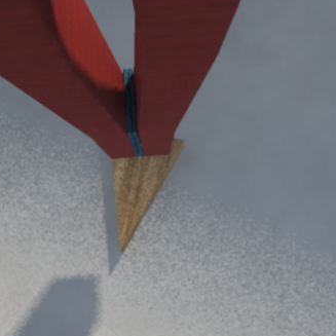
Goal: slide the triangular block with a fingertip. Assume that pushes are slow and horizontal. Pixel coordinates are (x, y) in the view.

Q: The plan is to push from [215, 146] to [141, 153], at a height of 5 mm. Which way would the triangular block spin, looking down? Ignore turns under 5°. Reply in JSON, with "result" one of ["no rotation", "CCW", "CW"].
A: {"result": "CCW"}
